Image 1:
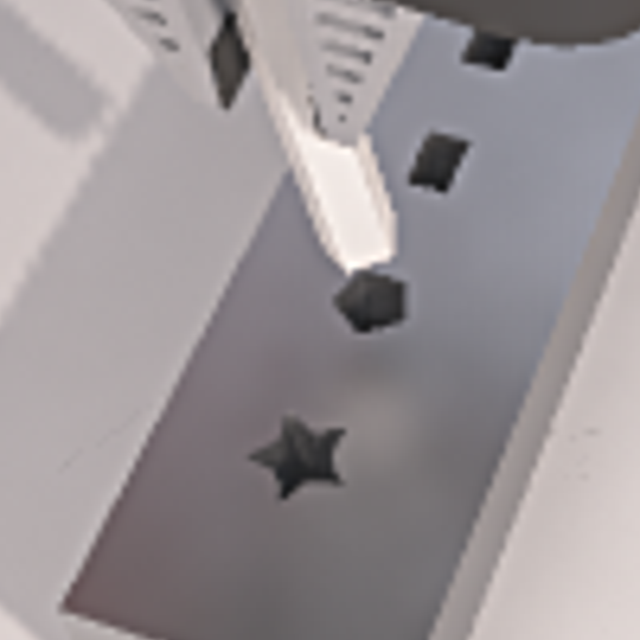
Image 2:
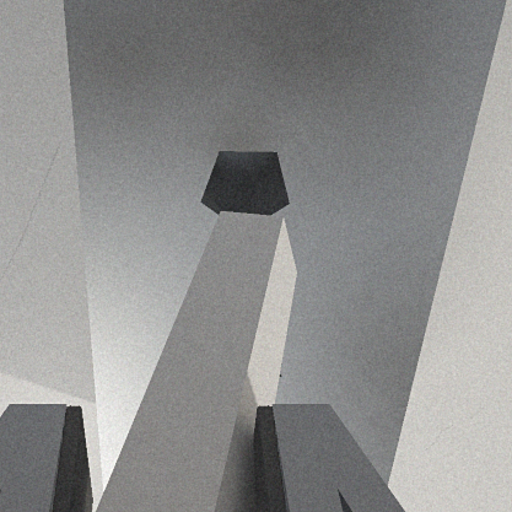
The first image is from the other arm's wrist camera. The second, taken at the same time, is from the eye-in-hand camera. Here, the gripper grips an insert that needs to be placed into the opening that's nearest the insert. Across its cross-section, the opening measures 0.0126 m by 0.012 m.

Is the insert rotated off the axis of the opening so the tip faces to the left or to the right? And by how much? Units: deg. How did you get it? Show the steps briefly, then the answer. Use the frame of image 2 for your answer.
Tip at [249, 251]
30 mm back along its center line: [204, 401]
If it were straight, that would be at [261, 409]
The difference has a component of 55.8 px to the left
At about 11.49 px/mm, that's 55.8 / 11.49 = 4.9 mm
Its back end leans asin(4.9 / 30) = 9° that way, so its tip points to the right
Answer: right, 9°
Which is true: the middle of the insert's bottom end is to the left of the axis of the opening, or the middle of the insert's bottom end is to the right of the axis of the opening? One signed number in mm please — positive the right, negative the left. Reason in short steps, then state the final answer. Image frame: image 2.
Tip at [249, 251], opening at [245, 189]
Gap along the axis ≈ 17.3 mm
Pushed straight in, it lands at [245, 194]
Its miss has a component of 0.8 px to the left
Scale that way ≈ 7.2 px/mm
Offset = 0.8 / 7.2 = 0.1 mm
Answer: -0.1
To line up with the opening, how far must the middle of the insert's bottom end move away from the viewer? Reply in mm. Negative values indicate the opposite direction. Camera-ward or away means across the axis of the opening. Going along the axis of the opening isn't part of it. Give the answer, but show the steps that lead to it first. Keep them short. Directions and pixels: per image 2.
Image 2: tip at [249, 251], opening at [245, 189]
Image 1: tip at [362, 243], opening at [372, 301]
Let g be the gap along the axis, d the offset away from image 2's camera, and s the offset to the right in image 2
s ≈ -0.1 mm
In image 2 it looks 7.3 mm out along the axis: 0.38 g + 0.92 d = 7.3
In image 1 it looks 9.1 mm out along the axis: 0.56 g - 0.78 d - 0.29 s = 9.1
Solving: g = 17.3 mm, d = 0.8 mm
Answer: -0.8
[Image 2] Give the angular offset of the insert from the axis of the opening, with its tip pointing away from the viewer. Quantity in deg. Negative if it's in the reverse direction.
+2
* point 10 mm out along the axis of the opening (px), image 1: [368, 266]
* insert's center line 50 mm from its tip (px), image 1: [279, 16]
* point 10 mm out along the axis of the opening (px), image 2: [248, 219]
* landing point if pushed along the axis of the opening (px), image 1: [370, 305]
